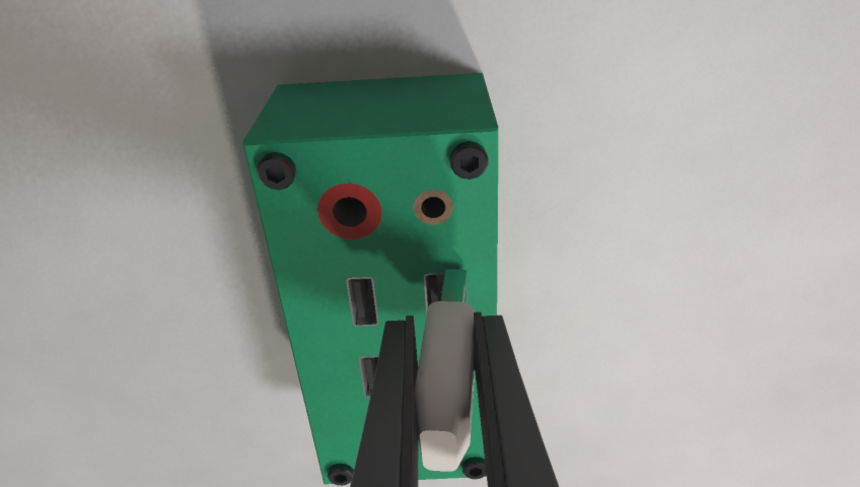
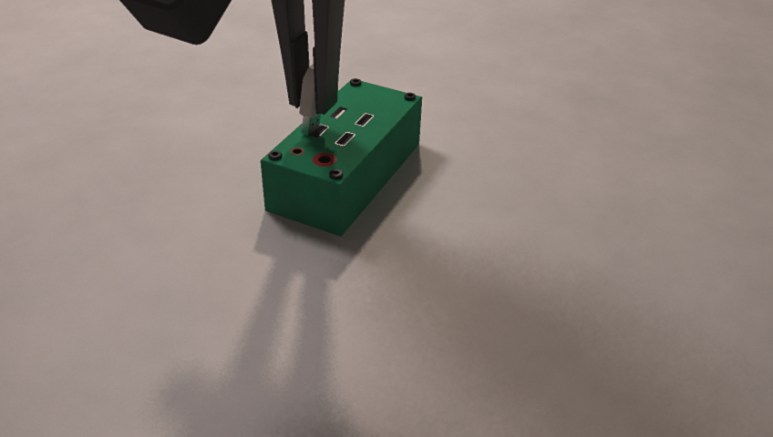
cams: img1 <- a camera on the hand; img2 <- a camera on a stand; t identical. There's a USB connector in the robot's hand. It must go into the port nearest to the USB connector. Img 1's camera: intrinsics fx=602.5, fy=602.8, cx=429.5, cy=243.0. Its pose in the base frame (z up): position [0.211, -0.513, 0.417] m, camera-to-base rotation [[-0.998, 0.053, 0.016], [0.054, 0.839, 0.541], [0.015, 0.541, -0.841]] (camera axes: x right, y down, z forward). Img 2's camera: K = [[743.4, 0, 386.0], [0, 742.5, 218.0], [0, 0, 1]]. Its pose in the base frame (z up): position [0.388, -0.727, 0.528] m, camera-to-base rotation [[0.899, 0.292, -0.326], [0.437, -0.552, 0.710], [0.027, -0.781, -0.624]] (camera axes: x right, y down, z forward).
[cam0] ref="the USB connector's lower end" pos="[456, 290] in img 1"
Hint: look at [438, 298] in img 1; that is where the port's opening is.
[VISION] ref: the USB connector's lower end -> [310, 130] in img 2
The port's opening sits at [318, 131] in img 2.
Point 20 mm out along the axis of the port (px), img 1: [441, 365]
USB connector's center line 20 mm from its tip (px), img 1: [448, 363]
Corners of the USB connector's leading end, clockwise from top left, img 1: [444, 268], [466, 268], [468, 312], [447, 311]
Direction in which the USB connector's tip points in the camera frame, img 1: [0.11, -0.60, 0.79]
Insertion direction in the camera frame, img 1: [-0.02, -0.54, 0.84]
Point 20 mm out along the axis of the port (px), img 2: [317, 98]
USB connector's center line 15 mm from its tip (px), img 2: [313, 105]
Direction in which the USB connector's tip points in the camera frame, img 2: [-0.17, 0.77, 0.61]
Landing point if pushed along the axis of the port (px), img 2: [310, 131]
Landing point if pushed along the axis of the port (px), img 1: [456, 288]
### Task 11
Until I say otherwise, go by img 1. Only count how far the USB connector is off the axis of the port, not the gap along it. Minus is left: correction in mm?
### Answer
-4 mm
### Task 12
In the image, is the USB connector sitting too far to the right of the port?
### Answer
Yes
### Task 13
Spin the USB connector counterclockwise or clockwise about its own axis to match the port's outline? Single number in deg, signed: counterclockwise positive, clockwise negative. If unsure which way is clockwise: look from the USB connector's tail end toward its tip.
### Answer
0
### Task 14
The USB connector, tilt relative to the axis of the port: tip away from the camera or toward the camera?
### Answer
Toward
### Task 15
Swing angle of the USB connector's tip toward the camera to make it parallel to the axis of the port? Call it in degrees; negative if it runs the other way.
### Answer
-4
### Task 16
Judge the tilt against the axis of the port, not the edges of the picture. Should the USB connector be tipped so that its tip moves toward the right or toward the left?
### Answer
Its tip should move toward the left.
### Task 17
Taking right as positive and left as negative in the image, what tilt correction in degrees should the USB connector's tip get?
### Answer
-7°
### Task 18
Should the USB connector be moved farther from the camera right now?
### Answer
Yes
